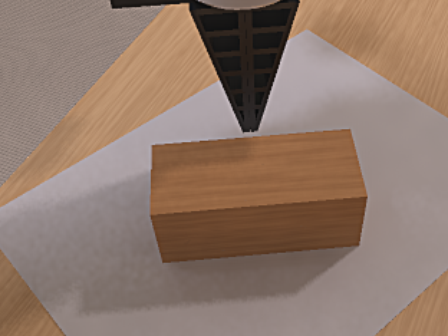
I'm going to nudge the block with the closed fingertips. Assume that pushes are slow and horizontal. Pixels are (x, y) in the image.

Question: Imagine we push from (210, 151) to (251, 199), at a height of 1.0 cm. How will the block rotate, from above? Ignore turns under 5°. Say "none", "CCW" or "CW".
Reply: none
